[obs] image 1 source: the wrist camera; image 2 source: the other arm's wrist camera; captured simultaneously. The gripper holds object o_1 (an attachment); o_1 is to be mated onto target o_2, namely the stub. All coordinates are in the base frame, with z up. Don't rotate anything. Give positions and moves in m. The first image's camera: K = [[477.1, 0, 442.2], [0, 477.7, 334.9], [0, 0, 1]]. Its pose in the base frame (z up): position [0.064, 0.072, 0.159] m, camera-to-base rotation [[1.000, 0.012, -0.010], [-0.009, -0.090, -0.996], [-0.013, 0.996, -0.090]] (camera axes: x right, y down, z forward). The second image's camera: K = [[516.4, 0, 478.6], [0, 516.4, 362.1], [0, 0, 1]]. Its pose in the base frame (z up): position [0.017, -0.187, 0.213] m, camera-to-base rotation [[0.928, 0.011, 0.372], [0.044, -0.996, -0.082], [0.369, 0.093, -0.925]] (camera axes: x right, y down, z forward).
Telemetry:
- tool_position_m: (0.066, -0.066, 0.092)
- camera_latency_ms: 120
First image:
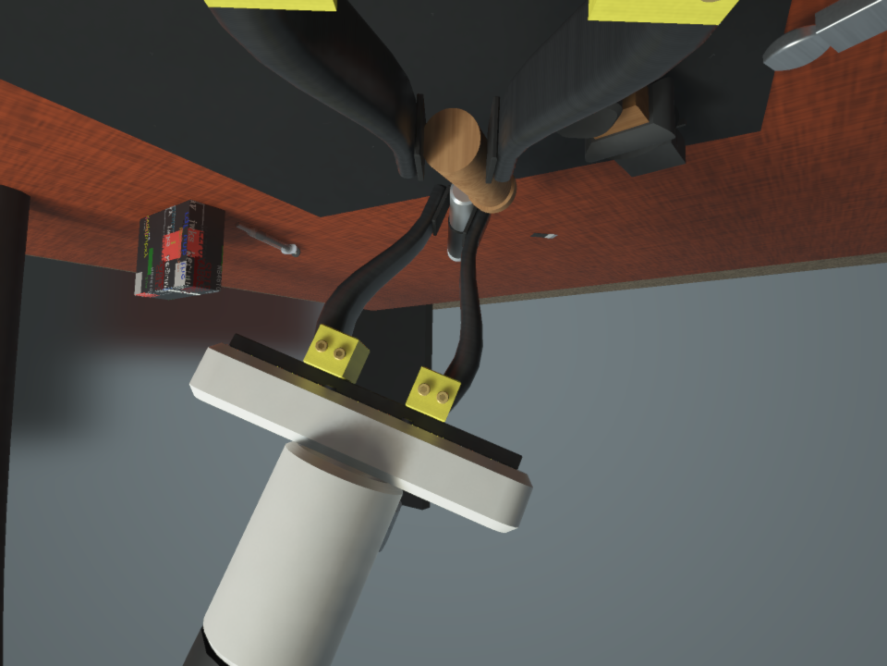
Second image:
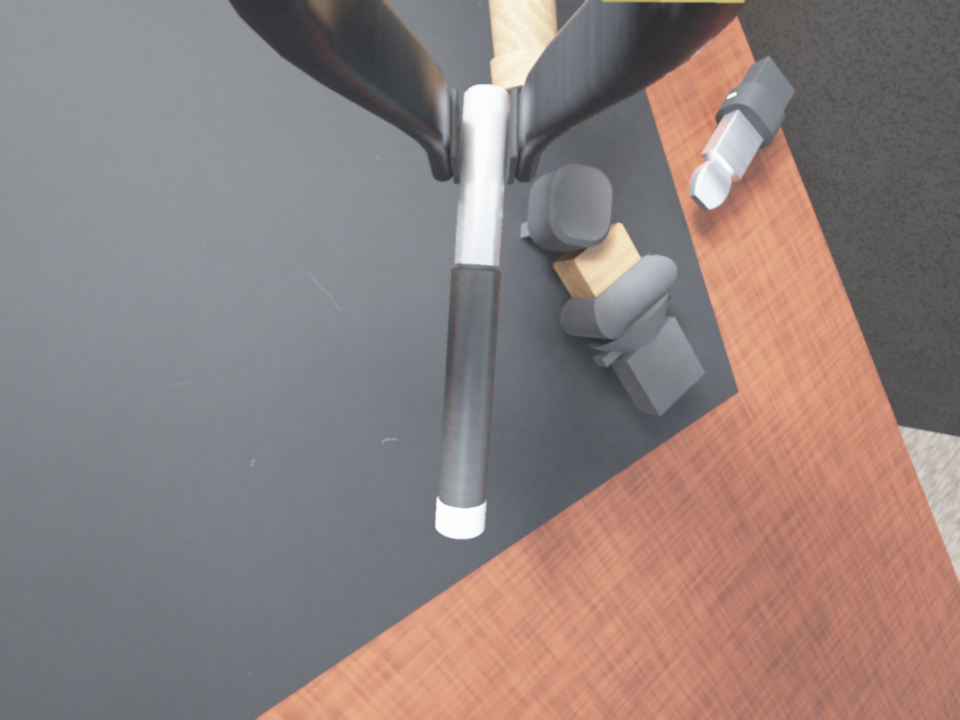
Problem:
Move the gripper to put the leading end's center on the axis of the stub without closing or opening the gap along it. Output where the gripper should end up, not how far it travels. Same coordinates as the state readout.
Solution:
(0.054, -0.066, 0.092)
